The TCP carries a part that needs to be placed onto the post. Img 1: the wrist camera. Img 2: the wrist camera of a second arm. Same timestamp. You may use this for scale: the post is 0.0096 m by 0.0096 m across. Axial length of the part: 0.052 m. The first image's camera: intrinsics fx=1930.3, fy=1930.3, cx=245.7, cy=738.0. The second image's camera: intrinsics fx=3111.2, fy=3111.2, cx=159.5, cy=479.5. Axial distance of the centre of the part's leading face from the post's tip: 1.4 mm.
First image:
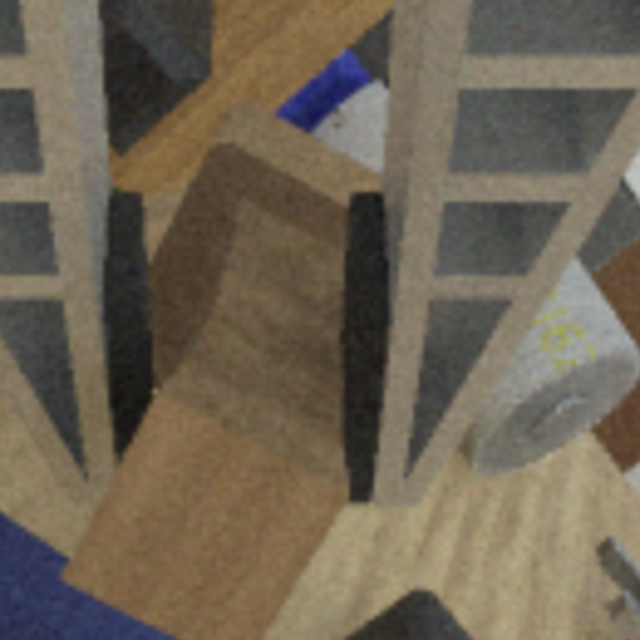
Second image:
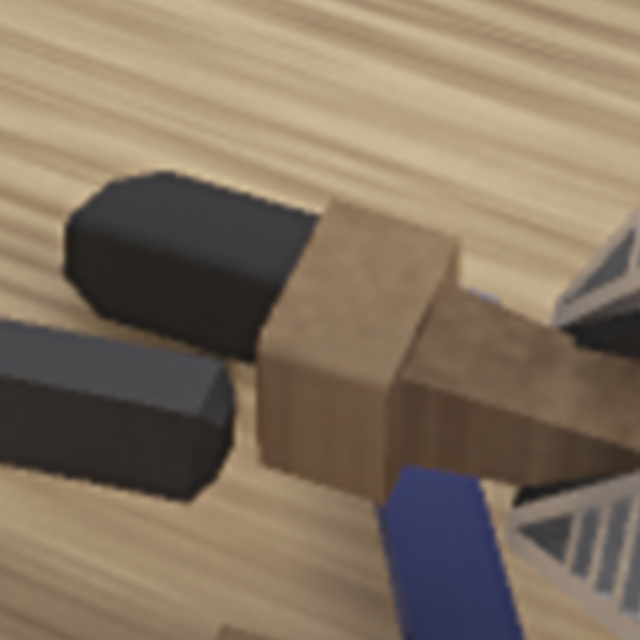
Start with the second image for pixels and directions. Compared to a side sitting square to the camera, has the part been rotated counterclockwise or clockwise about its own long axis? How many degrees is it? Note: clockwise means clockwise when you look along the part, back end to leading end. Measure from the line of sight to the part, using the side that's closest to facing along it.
clockwise, 36 degrees
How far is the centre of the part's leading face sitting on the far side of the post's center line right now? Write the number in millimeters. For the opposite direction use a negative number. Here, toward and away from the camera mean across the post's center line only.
16.0
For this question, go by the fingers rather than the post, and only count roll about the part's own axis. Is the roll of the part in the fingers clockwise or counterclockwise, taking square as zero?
clockwise
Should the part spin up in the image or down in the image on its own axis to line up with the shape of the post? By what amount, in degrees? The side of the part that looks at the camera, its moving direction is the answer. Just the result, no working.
up, 22 degrees
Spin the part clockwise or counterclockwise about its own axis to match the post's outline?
clockwise
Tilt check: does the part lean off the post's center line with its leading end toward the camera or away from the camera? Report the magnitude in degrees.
away, 4 degrees
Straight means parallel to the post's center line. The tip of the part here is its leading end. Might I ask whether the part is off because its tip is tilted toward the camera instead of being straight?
No
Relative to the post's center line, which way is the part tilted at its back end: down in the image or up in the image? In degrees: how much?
down, 6 degrees
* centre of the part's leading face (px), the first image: (289, 261)
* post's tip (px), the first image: (122, 77)
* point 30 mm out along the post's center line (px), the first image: (97, 206)
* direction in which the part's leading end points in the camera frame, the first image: [0.12, -0.51, 0.85]
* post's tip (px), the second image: (227, 437)
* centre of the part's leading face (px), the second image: (294, 332)
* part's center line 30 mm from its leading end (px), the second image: (596, 427)
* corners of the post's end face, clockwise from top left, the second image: (238, 395), (233, 447), (217, 479), (222, 426)
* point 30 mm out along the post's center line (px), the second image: (556, 504)
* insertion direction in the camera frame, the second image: [-0.96, -0.20, 0.20]
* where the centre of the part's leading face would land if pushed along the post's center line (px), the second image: (280, 329)
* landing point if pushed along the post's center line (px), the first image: (288, 255)
